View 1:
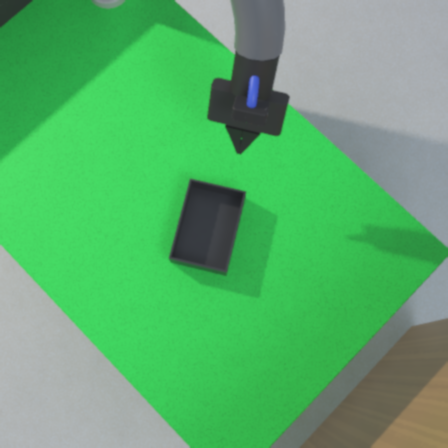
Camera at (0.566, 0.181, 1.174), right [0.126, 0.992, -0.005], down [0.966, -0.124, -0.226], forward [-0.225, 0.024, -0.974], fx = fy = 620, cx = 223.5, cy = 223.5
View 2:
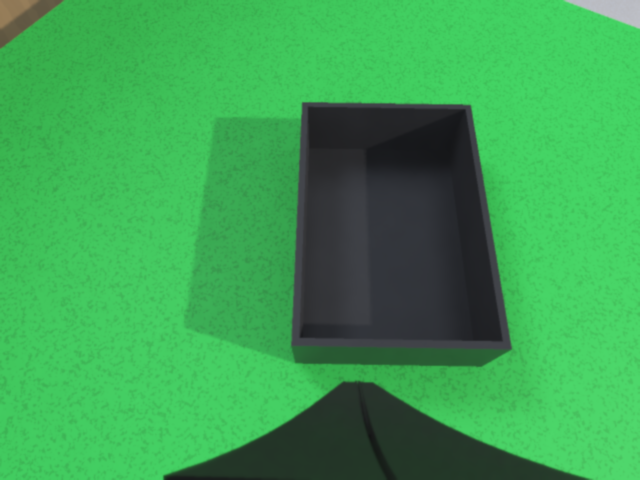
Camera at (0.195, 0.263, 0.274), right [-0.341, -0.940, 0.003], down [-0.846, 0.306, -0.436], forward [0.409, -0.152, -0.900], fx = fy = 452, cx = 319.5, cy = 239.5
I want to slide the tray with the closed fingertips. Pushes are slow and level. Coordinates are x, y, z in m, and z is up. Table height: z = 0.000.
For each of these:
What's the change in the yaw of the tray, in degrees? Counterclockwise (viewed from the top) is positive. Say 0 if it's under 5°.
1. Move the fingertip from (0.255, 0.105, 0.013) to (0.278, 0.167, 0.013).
-28
